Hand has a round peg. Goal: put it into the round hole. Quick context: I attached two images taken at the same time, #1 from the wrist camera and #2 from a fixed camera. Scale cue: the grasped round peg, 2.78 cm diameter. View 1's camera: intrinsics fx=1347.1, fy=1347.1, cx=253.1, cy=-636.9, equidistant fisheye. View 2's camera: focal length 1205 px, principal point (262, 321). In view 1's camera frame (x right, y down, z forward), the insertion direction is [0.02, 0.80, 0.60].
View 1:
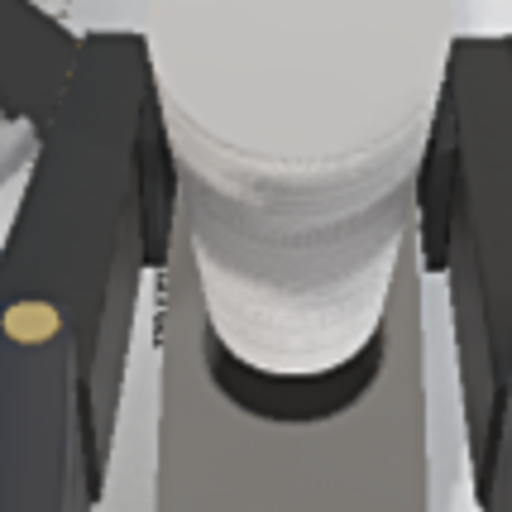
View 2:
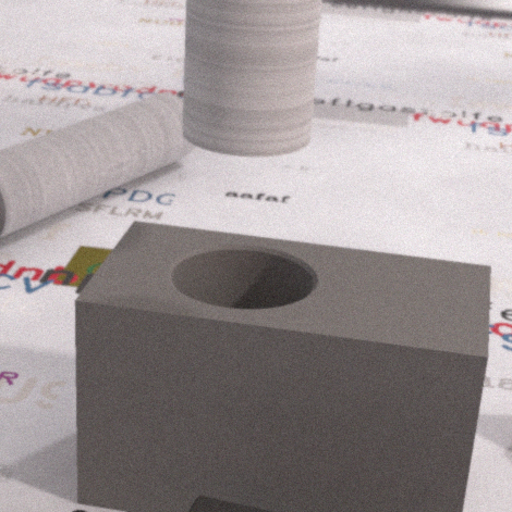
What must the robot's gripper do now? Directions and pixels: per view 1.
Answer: It's lined up and straight, so push it straight in.
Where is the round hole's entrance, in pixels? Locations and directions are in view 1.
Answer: (293, 339)
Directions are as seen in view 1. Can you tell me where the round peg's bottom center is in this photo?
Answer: (295, 294)
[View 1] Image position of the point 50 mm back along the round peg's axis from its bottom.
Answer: (296, 209)
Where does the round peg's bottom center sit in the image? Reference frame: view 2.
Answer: (246, 135)
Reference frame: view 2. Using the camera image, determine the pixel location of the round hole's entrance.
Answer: (242, 275)
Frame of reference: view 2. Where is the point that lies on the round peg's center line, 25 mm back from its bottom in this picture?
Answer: (252, 19)
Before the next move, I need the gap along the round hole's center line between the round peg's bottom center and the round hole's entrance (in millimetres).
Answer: 33.3 mm
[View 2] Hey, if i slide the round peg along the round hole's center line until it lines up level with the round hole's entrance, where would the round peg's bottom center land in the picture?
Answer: (238, 274)
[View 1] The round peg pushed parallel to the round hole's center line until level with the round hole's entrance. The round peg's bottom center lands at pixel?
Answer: (294, 334)
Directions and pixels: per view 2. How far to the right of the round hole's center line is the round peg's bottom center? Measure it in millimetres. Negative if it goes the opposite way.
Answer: -0.9
